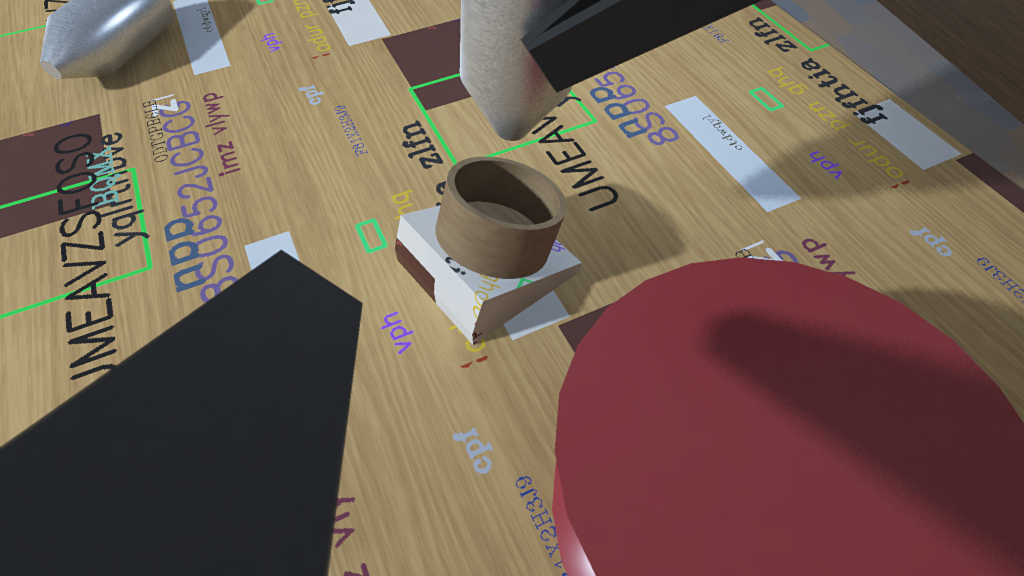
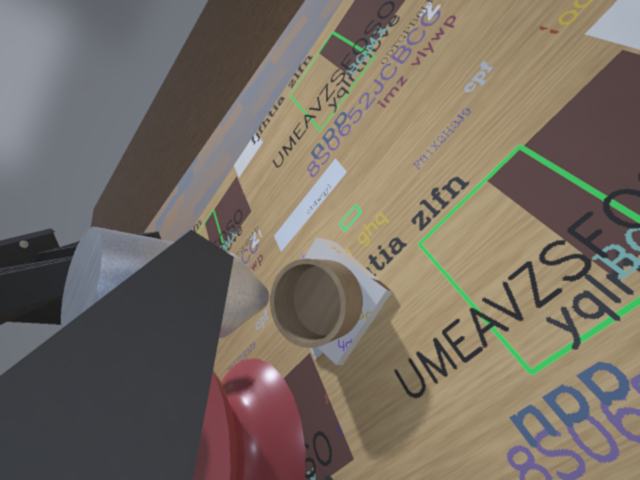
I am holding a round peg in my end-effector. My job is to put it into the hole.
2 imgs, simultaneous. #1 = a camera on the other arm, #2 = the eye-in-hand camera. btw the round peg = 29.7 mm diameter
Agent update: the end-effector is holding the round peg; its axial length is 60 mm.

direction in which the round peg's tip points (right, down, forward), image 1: [-0.08, 0.61, 0.79]

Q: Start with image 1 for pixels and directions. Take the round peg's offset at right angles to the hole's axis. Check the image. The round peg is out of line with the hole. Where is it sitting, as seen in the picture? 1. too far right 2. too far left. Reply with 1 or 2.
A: 2

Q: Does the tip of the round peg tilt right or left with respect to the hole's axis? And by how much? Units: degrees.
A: right, 8°

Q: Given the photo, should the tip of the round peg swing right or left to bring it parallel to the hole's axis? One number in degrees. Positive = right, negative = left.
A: -8
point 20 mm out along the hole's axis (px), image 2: (279, 307)
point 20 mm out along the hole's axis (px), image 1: (525, 134)

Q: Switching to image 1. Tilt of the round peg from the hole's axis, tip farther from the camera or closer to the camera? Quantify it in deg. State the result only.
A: farther, 12°

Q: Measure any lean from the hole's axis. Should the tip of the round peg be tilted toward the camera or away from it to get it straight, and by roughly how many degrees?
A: Toward the camera, 12°
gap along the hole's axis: 22.8 mm
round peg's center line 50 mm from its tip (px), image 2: (121, 286)
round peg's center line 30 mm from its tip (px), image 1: (521, 31)
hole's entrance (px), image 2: (305, 302)
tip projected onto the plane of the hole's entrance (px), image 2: (293, 293)
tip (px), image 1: (511, 130)
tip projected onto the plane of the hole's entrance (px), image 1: (491, 196)
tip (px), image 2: (261, 297)
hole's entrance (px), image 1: (508, 190)
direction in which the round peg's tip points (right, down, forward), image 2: [0.65, 0.19, 0.73]

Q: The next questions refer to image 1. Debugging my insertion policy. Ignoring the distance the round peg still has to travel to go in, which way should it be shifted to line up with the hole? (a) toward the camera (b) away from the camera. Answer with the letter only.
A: b
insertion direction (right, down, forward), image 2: [0.47, 0.08, 0.88]

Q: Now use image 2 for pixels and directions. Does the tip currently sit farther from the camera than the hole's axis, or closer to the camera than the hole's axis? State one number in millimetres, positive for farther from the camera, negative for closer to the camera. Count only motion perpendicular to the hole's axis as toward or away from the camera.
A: 5.7

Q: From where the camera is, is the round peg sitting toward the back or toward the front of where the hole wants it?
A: back
